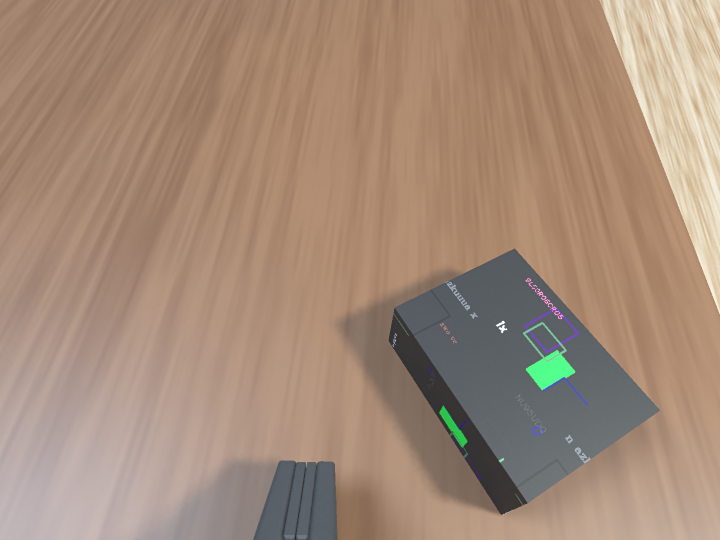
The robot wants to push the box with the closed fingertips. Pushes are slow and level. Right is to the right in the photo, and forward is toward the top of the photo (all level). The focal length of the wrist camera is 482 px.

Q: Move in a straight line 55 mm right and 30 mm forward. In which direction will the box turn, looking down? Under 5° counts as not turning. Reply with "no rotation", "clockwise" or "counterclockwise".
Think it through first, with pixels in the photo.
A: The push goes from (306, 486) to (496, 378).
In the photo, it goes mostly right.
The center of mass is at (508, 371). Projected to the push's height, it's at (511, 368).
The push's line passes through the center of mass.
Pushing right, through the center of mass, slides it with almost no turn.
Answer: no rotation

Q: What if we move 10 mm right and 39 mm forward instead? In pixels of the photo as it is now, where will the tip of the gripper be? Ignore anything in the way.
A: (346, 348)
